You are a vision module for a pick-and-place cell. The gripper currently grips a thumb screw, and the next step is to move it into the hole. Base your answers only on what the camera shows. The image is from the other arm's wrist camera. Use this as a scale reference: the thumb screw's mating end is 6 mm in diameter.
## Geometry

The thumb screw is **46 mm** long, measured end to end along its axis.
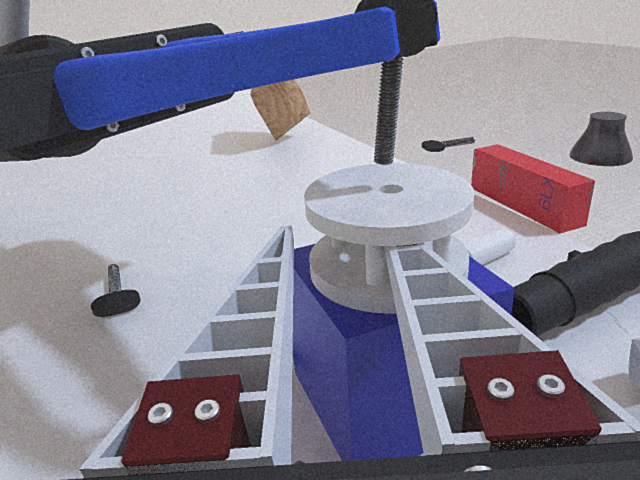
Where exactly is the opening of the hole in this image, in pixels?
(391, 189)

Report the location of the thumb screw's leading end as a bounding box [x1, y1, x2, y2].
[373, 158, 393, 165]

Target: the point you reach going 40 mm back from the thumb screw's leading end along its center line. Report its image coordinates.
(396, 13)

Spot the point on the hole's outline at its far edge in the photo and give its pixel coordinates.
(390, 184)

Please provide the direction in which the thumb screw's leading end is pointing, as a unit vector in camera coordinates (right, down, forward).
[-0.01, 0.86, 0.50]

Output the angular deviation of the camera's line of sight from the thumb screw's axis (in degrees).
69 degrees

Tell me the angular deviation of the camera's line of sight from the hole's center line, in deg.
68 degrees

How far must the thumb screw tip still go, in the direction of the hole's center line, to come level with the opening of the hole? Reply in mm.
8 mm

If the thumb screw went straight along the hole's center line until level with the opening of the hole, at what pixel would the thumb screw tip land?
(383, 186)

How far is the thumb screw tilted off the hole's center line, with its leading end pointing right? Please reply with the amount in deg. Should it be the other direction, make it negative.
-5

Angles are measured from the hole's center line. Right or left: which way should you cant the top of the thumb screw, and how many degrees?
Left, 5 degrees

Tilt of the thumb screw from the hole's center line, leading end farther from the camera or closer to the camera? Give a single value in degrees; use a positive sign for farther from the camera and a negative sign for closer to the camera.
2

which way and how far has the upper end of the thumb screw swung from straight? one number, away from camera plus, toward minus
-2°
